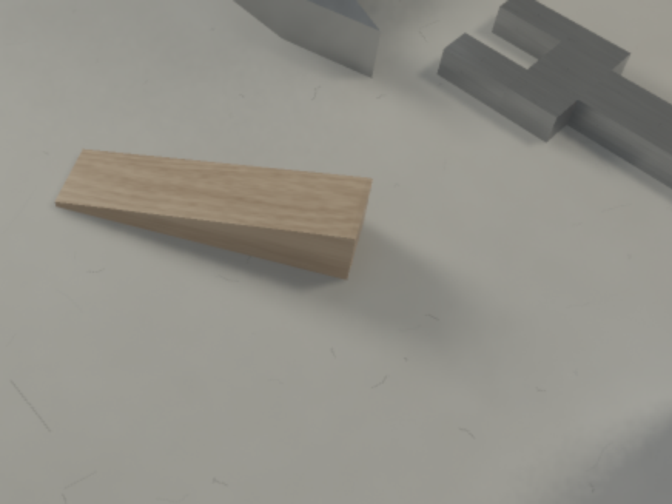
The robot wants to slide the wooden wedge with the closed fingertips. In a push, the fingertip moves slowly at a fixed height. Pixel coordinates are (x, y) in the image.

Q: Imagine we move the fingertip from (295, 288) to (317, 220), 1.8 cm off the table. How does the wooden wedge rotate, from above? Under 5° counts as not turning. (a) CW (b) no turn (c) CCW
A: c
